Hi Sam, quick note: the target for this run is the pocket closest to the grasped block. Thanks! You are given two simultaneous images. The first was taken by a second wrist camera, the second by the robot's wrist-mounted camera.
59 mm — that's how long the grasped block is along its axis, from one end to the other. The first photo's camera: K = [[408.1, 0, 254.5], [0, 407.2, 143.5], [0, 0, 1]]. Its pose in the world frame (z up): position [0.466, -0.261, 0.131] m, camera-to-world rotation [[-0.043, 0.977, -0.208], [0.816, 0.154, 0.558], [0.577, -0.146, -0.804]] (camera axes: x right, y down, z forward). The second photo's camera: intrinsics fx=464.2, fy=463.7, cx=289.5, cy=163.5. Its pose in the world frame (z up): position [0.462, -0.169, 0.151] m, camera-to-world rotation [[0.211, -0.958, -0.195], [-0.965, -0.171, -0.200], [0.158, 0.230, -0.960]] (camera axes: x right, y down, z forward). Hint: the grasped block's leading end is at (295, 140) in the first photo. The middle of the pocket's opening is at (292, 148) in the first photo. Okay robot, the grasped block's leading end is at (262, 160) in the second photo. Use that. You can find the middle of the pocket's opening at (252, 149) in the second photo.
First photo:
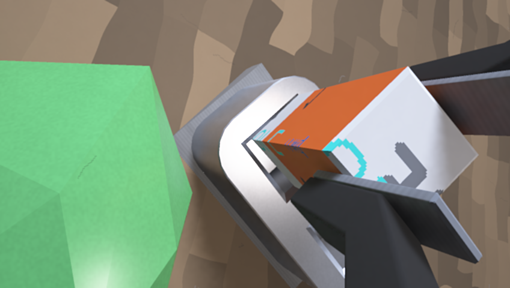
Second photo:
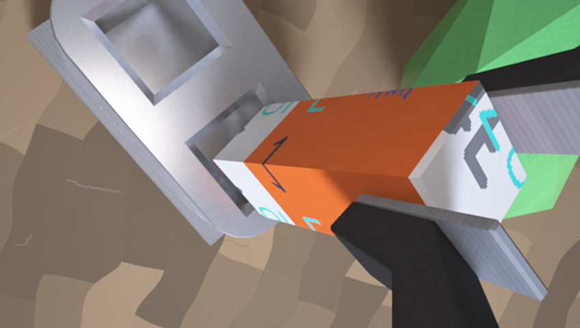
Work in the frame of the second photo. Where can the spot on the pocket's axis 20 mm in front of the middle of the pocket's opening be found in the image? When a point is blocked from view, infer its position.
(282, 151)

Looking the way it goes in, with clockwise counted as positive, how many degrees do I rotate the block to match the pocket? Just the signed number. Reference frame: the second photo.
+4

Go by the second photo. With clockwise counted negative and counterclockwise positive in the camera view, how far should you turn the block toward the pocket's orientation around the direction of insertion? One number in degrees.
-4°

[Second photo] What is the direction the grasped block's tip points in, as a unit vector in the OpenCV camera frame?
[-0.56, -0.05, 0.83]

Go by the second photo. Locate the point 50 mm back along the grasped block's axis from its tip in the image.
(429, 173)

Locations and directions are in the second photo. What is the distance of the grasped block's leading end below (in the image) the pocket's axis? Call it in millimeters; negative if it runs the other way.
2

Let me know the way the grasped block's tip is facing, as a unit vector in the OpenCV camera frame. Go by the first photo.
[-0.19, -0.04, 0.98]

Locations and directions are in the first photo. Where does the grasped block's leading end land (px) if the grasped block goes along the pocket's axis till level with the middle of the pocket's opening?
(289, 140)

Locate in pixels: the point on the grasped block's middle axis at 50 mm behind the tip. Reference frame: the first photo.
(379, 150)

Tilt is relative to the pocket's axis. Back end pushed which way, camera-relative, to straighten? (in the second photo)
Toward the camera.

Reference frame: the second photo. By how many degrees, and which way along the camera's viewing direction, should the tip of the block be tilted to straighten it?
11° away from the camera

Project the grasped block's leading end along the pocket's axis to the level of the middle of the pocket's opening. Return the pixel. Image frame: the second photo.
(256, 159)

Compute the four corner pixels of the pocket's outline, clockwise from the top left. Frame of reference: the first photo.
(249, 144), (296, 102), (331, 152), (287, 194)

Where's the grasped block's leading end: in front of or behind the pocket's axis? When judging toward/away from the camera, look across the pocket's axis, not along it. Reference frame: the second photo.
Behind
